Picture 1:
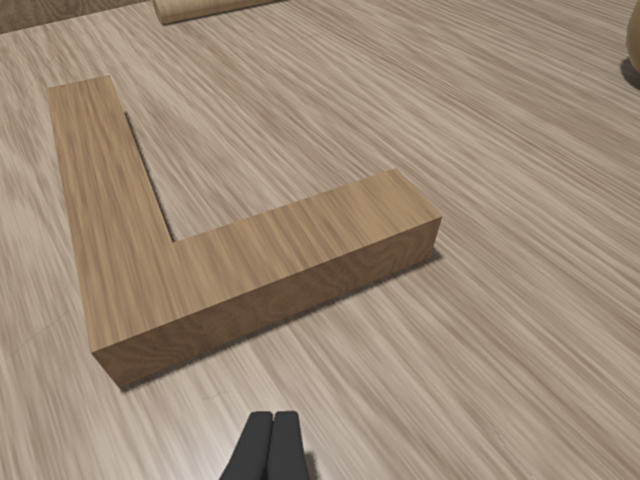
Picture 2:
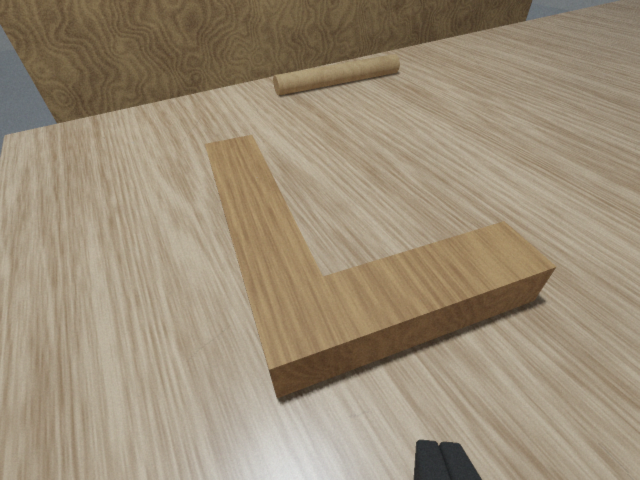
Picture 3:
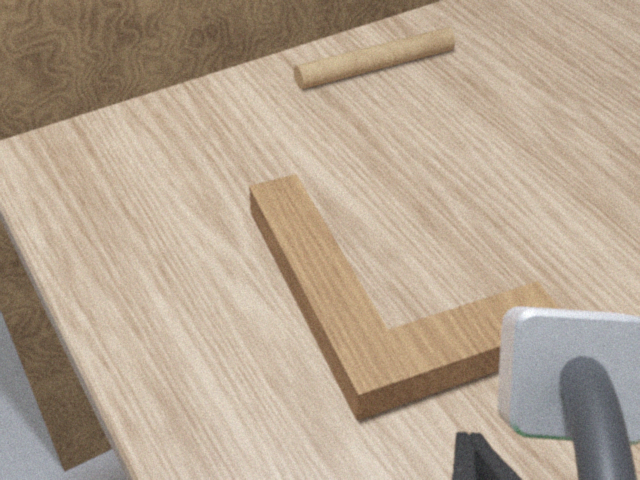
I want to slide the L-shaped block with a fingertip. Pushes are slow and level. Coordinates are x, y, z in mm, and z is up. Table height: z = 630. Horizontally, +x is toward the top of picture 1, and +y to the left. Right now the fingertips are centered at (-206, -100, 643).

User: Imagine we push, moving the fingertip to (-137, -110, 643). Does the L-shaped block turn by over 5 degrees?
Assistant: Yes

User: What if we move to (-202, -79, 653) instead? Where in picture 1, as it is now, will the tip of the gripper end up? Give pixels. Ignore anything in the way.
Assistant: (180, 421)

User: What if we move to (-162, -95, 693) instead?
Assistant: (247, 174)

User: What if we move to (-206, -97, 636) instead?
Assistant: (264, 461)

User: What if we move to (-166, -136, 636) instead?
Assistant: (398, 324)
